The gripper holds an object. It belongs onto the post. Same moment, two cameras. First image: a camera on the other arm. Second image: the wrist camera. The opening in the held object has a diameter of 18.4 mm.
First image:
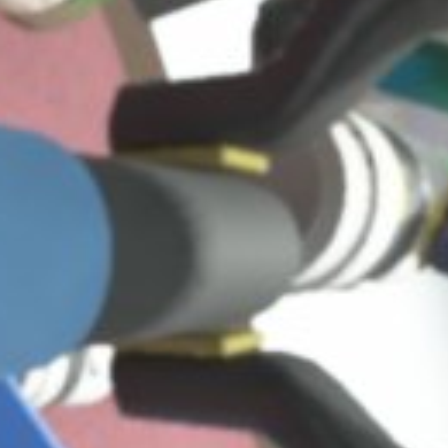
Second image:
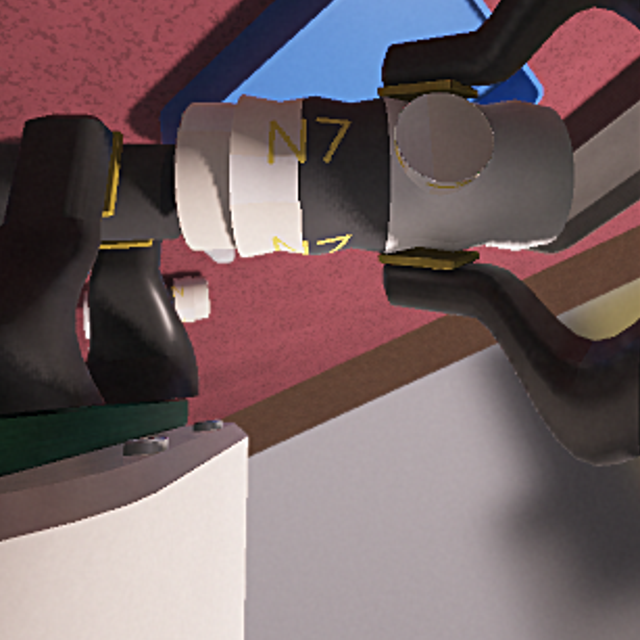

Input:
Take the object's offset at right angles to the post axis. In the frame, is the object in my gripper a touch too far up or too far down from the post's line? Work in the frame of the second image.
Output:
up
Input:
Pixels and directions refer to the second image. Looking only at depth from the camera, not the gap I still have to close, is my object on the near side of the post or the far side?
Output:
It's on the near side.
